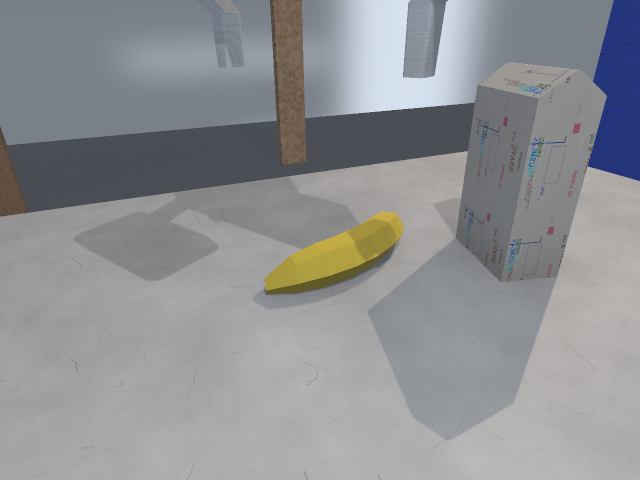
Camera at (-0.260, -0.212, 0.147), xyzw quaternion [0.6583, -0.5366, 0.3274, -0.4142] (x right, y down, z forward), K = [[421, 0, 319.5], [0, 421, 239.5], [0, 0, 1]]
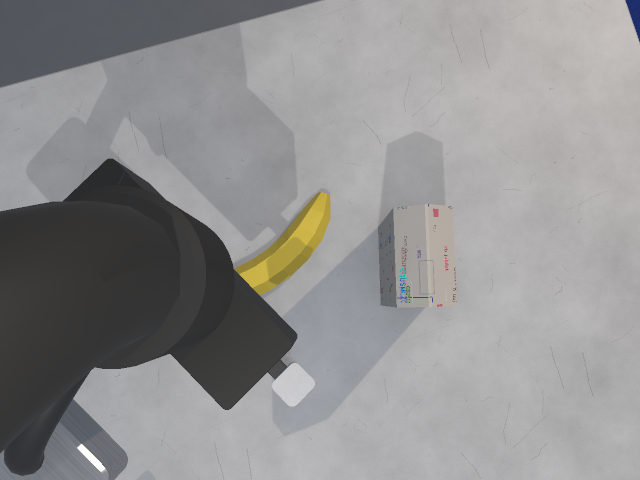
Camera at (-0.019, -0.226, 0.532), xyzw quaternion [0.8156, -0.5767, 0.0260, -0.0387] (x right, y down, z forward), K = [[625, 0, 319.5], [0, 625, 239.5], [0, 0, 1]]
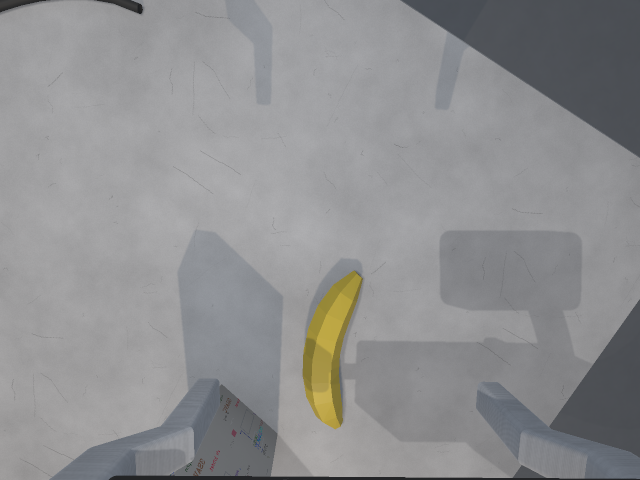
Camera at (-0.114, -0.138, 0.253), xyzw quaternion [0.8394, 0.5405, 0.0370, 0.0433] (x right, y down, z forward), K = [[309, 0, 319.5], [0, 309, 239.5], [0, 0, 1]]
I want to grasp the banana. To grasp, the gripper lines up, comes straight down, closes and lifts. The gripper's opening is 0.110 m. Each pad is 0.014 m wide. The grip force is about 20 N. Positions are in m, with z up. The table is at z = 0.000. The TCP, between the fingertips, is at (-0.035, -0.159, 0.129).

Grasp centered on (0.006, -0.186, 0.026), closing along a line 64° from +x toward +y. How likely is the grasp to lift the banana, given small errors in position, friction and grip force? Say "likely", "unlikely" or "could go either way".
could go either way
